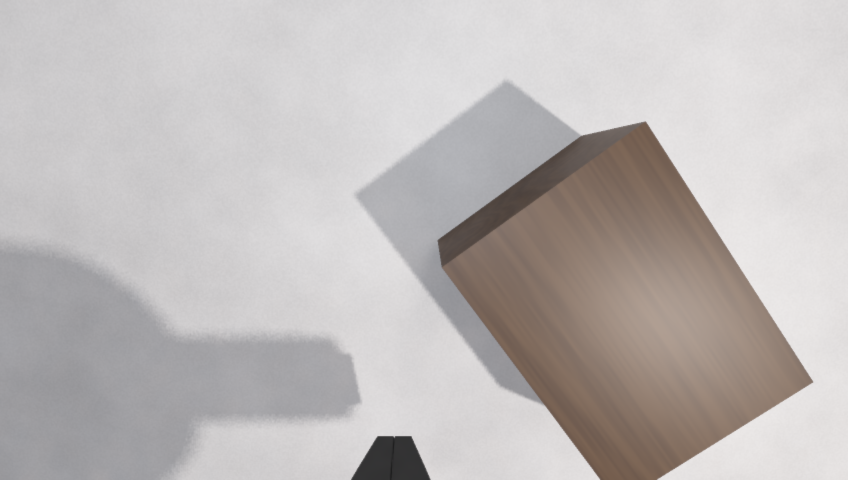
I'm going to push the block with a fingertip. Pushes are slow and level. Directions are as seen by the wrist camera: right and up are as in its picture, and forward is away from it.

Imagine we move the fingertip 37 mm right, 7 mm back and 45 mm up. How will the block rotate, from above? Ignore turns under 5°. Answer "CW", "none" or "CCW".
CW

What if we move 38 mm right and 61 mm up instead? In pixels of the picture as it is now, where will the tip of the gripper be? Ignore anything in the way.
(524, 251)
